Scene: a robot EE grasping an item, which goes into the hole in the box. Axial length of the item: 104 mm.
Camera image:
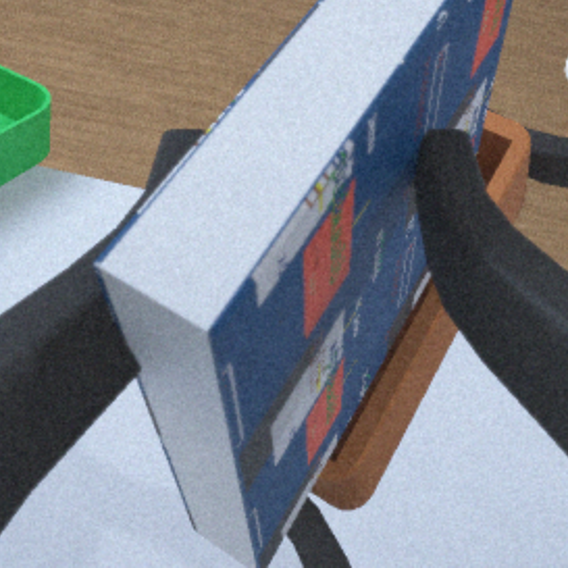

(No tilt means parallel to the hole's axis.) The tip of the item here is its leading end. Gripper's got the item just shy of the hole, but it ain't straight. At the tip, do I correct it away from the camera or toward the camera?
Away

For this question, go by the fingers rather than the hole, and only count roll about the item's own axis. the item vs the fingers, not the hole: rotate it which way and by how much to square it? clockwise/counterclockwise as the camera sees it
counterclockwise, 31°

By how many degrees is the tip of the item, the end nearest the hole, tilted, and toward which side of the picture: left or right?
8° to the left

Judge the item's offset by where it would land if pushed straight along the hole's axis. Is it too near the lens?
Yes

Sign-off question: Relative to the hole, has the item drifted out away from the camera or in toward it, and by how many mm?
In toward the camera, 20.3 mm

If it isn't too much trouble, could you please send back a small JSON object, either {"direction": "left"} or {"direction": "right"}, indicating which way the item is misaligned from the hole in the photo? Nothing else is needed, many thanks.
{"direction": "left"}

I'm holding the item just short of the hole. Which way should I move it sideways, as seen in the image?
Right.
